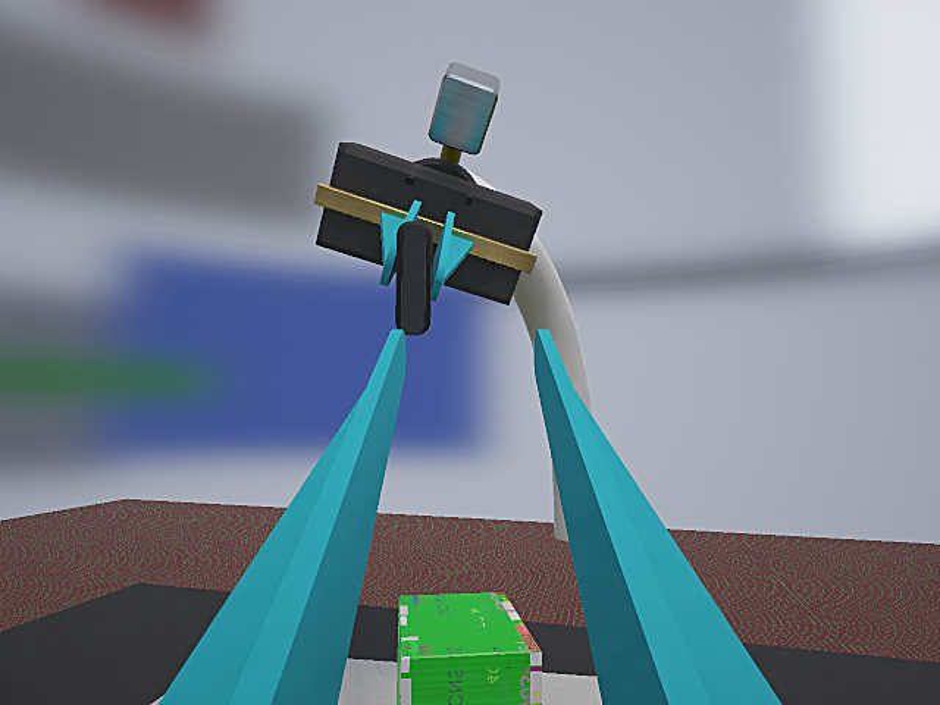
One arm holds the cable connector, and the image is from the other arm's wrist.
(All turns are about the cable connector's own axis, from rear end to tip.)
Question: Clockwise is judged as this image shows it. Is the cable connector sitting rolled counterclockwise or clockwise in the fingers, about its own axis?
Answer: Counterclockwise
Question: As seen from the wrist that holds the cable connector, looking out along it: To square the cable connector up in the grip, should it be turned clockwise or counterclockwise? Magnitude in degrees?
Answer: Counterclockwise, 15.6°
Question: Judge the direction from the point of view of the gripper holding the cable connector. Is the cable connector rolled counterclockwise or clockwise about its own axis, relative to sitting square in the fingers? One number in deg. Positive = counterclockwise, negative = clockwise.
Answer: -15.6
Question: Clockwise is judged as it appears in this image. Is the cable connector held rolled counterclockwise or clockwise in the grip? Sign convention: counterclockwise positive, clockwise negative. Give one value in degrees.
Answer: 15.6
